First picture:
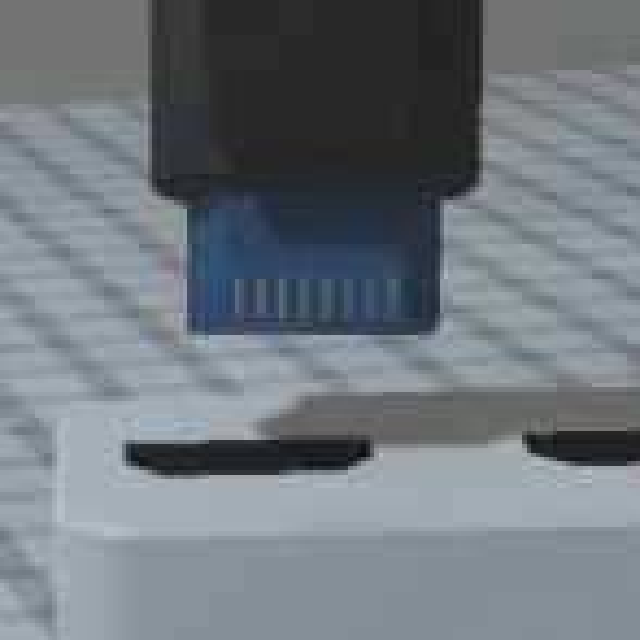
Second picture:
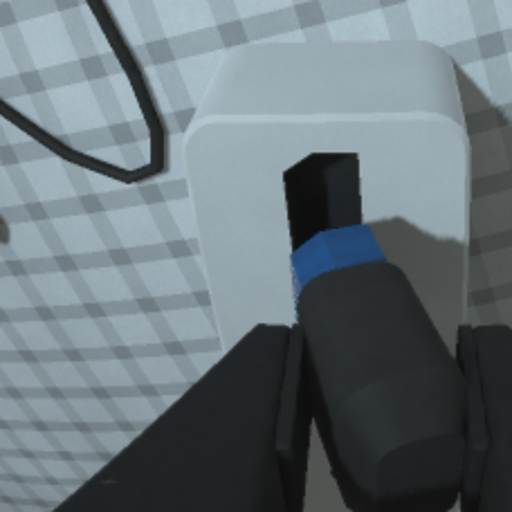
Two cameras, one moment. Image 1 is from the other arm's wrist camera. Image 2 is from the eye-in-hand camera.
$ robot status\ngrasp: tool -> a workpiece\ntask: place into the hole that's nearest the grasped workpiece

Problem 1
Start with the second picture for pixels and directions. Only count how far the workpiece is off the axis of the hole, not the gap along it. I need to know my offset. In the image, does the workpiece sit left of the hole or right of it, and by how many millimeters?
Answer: Right of it, 2.1 mm
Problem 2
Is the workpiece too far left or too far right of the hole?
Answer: right
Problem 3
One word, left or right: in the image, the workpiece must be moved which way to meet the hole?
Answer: left
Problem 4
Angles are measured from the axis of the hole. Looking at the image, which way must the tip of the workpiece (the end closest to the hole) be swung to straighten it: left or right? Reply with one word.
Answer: right
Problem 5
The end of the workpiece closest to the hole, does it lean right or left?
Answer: It leans left.
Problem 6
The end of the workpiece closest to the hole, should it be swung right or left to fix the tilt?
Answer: It should be swung right.
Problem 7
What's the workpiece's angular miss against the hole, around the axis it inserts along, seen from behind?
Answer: 2 degrees clockwise
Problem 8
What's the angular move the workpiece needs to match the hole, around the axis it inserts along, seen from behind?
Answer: 2 degrees counterclockwise
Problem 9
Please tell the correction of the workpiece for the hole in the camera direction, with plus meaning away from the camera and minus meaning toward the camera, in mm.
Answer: -5.8 mm
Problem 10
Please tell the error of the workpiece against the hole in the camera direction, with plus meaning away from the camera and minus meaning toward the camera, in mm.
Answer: +5.8 mm
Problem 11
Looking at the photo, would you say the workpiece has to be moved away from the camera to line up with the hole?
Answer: No
